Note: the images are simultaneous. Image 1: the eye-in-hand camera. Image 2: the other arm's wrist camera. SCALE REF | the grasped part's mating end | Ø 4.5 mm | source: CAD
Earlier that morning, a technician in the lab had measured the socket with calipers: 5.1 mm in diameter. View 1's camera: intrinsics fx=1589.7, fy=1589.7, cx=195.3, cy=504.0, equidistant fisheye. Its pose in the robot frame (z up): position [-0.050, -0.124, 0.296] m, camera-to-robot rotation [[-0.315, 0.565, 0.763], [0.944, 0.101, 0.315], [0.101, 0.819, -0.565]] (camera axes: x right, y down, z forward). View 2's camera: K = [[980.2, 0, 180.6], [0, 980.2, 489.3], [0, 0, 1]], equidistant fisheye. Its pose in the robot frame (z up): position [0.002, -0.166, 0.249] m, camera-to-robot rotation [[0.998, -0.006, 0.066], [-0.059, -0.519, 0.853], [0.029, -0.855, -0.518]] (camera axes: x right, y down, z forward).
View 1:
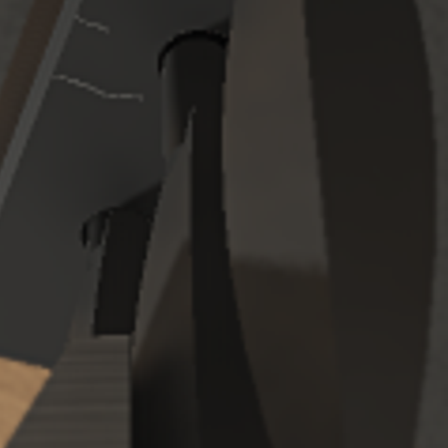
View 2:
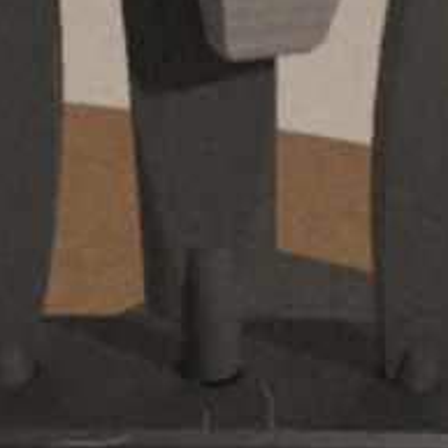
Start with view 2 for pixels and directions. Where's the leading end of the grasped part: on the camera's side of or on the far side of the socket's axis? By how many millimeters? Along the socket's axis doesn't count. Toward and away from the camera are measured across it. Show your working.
View 2: leading end at [211, 367], socket at [210, 369]
View 1: leading end at [197, 66], socket at [199, 63]
Let g be the gap along the axis, d the offset away from view 2's camera, and s the offset to the right in view 2
s ≈ 0.1 mm
In view 2 it looks 0.2 mm out along the axis: 0.86 g + 0.51 d = 0.2
In view 1 it looks -0.1 mm across the axis (right is positive): 0.91 d - 0.42 s = -0.1
Solving: g = 0.3 mm, d = -0.1 mm
Final answer: 0.1 mm to the camera's side
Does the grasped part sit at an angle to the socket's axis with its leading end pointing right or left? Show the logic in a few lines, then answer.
Leading end at [211, 367]
20 mm back along its center line: [202, 122]
If it were straight, that would be at [223, 123]
The difference has a component of 20.8 px left
At about 14.35 px/mm, that's 20.8 / 14.35 = 1.4 mm
Its rear end leans asin(1.4 / 20) = 4° that way, so its leading end points right
Final answer: Right
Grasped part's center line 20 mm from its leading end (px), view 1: [208, 267]
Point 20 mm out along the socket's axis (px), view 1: [199, 281]
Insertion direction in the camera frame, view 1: [0.00, -0.80, 0.60]
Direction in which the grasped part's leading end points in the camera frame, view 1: [-0.03, -0.76, 0.65]
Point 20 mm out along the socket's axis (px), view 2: [222, 126]
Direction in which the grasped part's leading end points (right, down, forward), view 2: [0.05, 0.79, 0.61]
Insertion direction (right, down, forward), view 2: [-0.03, 0.79, 0.61]
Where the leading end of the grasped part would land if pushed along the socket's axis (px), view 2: [211, 370]
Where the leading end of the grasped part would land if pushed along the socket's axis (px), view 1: [197, 63]
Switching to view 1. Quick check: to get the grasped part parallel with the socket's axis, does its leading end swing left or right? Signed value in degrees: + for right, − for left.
2
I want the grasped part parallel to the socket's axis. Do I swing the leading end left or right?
Right
